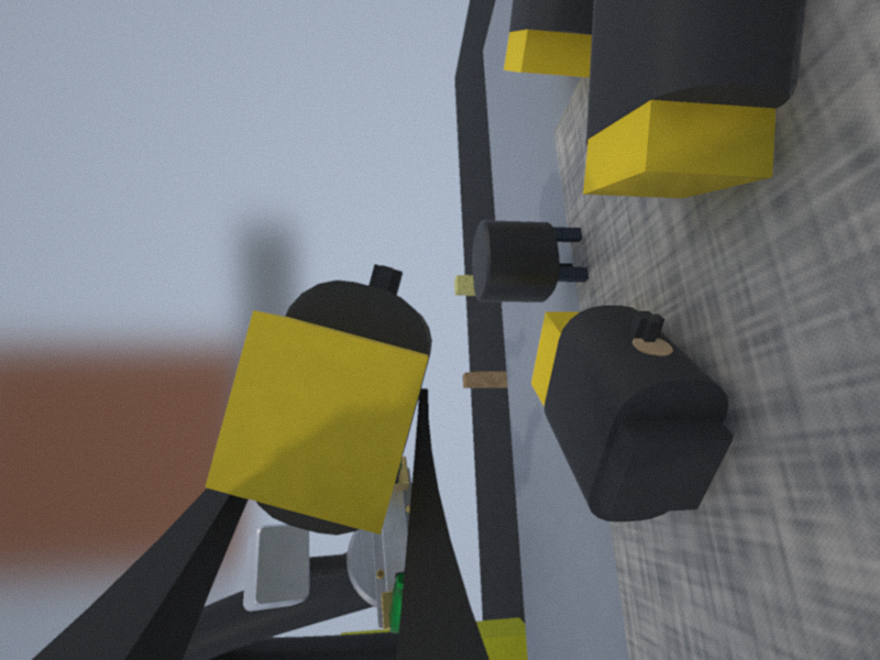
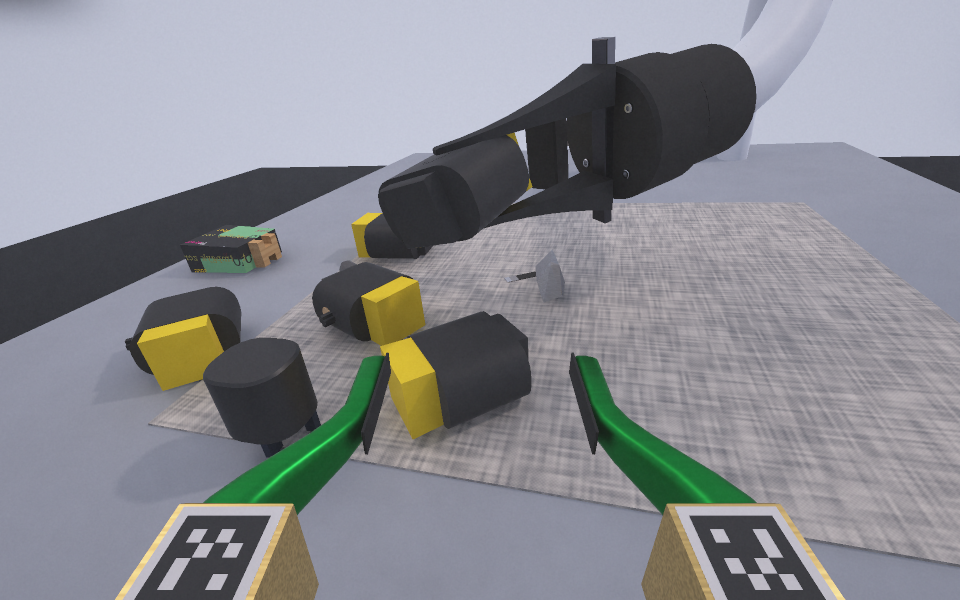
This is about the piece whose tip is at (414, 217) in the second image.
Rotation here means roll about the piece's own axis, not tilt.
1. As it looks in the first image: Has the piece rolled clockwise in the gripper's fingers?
Yes
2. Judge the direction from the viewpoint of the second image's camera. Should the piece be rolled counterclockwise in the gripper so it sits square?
No
